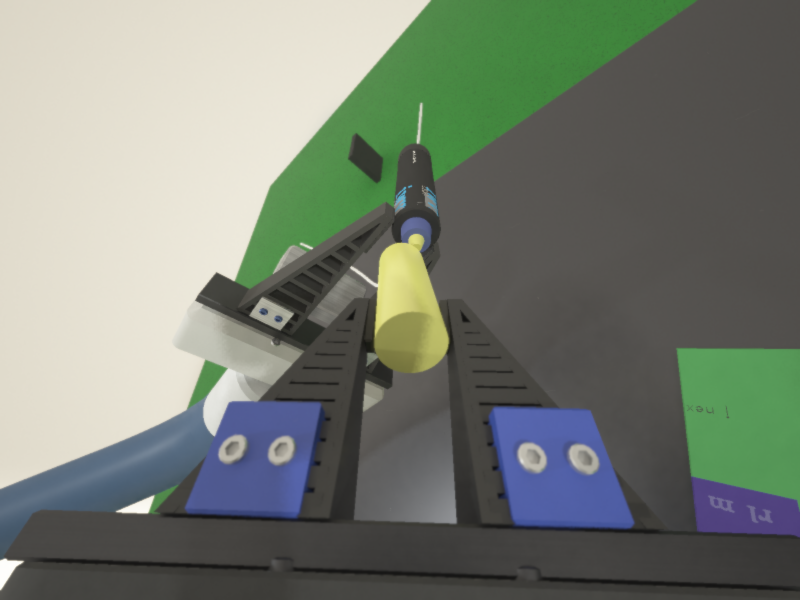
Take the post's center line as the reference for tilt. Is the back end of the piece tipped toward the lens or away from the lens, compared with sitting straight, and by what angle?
Toward the lens, 16°
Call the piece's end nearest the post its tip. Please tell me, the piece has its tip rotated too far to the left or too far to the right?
Too far to the left.
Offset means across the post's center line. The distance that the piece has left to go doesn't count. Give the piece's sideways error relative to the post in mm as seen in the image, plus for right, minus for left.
-5.9 mm
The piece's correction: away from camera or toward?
Toward the camera.
